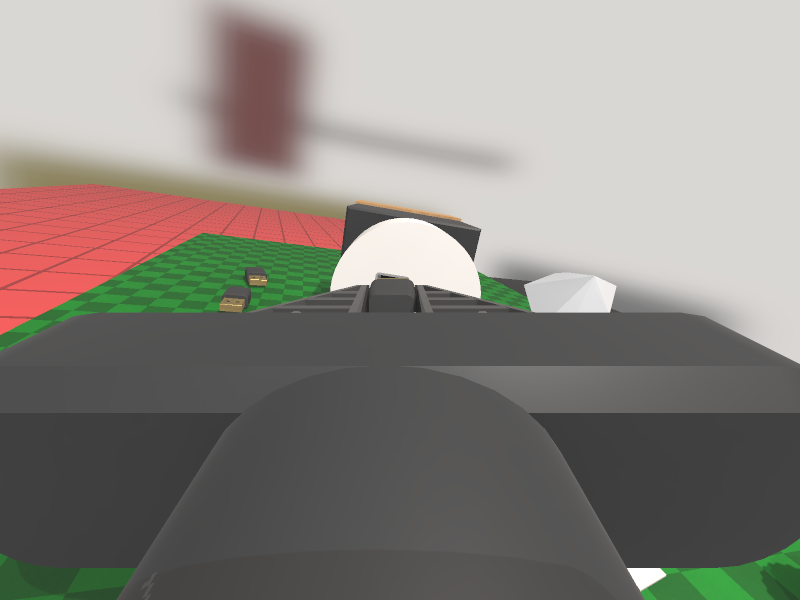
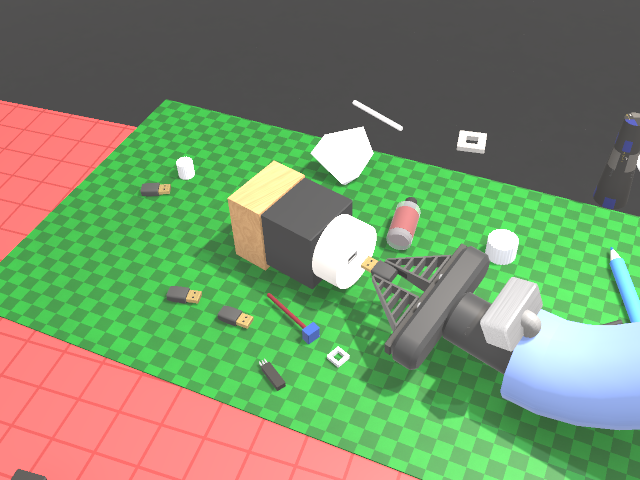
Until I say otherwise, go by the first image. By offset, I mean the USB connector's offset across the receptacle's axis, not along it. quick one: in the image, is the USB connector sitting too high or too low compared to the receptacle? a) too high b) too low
a
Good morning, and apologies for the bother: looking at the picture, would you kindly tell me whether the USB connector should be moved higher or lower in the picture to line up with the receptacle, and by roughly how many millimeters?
Lower, by 3.0 mm
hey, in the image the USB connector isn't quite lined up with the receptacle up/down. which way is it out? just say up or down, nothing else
up
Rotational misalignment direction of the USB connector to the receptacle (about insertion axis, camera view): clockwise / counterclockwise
counterclockwise
